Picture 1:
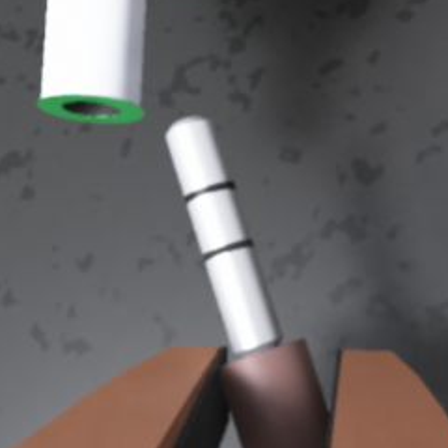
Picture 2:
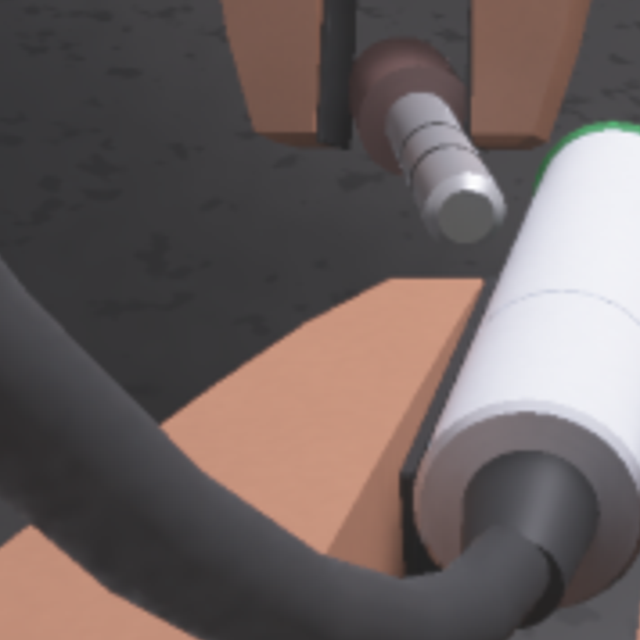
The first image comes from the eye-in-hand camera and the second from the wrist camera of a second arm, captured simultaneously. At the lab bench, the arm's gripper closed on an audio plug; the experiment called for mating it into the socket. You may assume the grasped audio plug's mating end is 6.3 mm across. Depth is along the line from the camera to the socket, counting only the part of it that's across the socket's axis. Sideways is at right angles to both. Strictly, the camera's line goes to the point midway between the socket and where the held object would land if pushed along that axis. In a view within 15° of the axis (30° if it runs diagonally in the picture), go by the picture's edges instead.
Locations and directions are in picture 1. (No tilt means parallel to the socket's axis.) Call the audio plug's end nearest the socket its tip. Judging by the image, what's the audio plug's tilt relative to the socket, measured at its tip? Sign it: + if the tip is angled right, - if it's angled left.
-19°
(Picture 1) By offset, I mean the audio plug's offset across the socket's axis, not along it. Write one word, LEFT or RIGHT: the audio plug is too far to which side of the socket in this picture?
RIGHT
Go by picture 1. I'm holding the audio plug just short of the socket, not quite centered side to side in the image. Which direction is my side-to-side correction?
Leftward.
